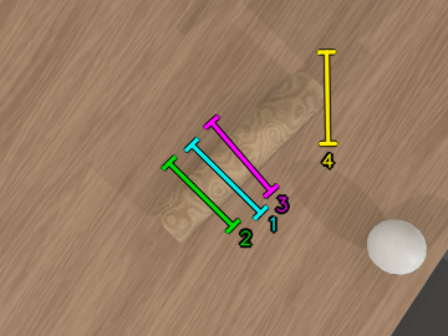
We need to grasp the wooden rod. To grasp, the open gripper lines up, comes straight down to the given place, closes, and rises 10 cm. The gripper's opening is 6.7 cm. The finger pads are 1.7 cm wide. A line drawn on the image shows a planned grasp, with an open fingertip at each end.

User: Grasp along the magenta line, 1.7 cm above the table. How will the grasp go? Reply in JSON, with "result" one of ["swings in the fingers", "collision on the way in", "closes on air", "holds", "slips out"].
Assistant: {"result": "holds"}
